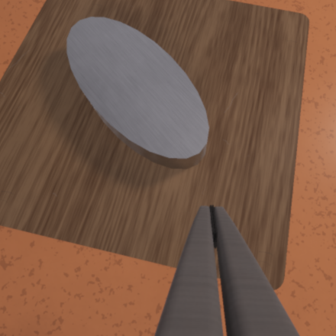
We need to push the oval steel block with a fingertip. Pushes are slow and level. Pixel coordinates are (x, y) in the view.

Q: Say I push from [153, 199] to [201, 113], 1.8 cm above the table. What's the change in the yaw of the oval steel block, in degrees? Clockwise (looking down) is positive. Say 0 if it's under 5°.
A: -25
